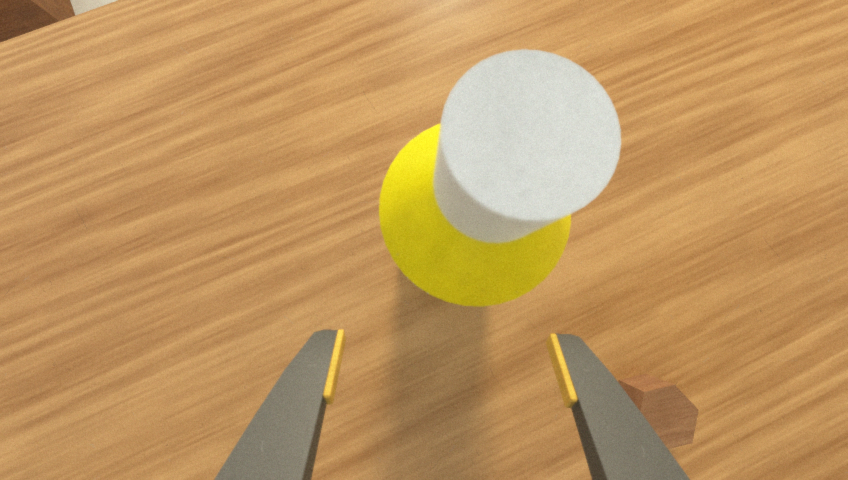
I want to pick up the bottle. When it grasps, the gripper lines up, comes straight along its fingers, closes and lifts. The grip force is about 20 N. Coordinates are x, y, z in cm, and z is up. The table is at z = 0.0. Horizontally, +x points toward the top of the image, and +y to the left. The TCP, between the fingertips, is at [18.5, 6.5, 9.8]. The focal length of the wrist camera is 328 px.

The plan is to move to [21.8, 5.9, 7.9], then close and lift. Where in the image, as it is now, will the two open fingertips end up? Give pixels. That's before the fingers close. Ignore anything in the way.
[371, 247] and [537, 250]

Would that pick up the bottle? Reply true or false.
true

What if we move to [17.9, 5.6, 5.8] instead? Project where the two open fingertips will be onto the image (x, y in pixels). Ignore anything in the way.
[382, 336] and [532, 338]

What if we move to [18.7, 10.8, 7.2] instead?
[255, 319] and [420, 322]
